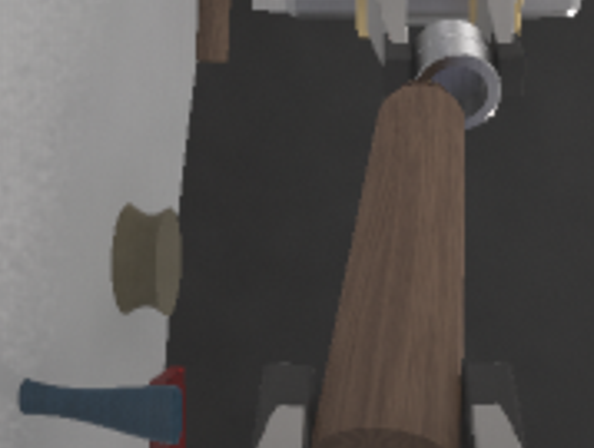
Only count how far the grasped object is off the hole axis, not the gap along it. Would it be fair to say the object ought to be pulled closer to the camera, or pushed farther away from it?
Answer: pushed

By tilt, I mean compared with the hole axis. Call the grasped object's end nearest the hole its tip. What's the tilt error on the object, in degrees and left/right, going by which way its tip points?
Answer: 5° right

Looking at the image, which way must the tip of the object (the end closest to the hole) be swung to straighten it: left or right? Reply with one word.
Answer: left

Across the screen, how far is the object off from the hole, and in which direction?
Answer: 9 mm to the left

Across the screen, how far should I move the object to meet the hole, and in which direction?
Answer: 9 mm to the right

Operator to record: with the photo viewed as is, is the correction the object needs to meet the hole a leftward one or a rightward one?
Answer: Rightward
